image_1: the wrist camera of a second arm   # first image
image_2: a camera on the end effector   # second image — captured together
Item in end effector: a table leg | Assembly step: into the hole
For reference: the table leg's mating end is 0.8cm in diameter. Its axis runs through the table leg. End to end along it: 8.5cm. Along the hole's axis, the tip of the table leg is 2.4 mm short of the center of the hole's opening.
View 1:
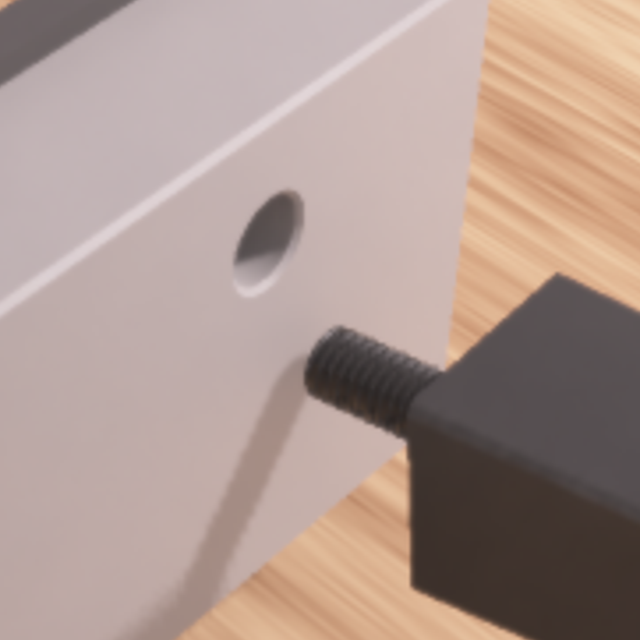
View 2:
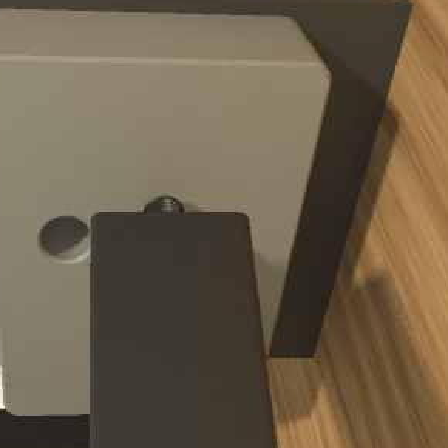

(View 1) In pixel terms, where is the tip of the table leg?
(326, 361)
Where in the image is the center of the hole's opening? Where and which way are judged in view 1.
(269, 243)
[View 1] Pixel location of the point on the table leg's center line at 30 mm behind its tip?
(575, 475)
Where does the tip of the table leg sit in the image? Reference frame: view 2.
(163, 213)
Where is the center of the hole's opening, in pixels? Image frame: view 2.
(66, 240)
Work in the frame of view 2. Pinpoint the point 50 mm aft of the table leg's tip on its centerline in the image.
(175, 409)
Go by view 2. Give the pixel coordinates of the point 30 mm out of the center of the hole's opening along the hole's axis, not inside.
(71, 344)
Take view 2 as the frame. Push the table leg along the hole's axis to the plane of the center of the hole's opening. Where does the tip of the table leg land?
(162, 206)
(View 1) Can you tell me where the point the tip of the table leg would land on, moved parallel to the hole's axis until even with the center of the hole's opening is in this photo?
(308, 351)
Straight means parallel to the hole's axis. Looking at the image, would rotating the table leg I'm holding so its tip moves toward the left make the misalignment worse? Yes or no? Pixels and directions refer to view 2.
No
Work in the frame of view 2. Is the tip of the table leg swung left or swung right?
It's swung right.
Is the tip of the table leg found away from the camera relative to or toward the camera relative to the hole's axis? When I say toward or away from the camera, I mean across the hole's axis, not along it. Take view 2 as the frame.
Toward
